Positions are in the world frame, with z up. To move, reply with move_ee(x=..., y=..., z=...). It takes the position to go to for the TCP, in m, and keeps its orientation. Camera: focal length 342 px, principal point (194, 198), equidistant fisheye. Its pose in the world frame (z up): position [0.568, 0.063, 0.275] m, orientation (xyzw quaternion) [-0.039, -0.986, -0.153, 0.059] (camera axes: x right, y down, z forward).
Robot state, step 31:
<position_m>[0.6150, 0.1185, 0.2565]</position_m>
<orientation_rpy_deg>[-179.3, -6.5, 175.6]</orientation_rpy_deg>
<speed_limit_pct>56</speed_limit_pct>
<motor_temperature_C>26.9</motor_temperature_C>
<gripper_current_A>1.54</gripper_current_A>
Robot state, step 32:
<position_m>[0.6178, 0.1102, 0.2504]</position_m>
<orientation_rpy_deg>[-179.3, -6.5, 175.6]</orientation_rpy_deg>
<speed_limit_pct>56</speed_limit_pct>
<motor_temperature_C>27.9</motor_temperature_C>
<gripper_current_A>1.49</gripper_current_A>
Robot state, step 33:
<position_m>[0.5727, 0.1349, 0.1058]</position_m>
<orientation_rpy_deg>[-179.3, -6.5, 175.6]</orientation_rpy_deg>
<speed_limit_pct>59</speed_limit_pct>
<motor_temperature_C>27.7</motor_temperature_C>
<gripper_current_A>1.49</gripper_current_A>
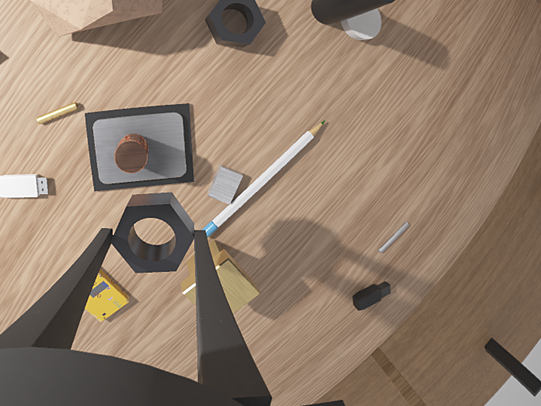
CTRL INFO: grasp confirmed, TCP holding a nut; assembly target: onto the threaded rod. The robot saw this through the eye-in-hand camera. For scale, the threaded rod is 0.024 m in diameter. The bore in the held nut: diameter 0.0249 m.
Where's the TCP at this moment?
[0.5727, 0.1349, 0.1058]

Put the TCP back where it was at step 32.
move_ee(x=0.6178, y=0.1102, z=0.2504)
